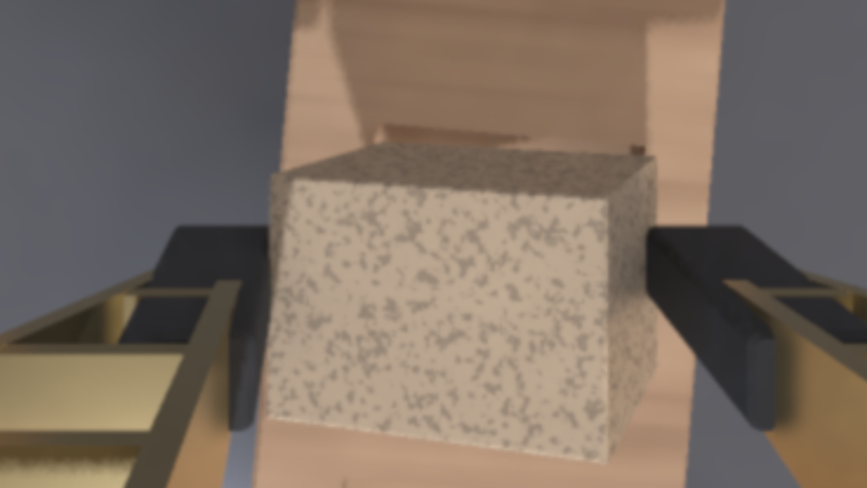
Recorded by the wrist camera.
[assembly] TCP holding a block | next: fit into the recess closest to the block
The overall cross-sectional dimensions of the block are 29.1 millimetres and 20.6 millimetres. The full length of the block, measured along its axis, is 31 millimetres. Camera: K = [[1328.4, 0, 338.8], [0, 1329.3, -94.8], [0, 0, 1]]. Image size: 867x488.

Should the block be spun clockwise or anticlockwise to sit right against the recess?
clockwise
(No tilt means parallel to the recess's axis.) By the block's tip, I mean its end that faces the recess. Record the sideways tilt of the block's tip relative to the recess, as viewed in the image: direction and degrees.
Right, 22°
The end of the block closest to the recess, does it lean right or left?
It leans right.
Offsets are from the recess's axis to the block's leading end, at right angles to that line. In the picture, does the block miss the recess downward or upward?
It misses upward in the picture.
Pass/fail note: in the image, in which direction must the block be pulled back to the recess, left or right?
Right
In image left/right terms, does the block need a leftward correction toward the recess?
No
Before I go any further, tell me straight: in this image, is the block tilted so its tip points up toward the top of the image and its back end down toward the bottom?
No
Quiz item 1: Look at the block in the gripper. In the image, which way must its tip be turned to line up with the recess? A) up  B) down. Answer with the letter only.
A
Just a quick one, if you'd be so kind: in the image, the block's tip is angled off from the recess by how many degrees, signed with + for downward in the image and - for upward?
+3°
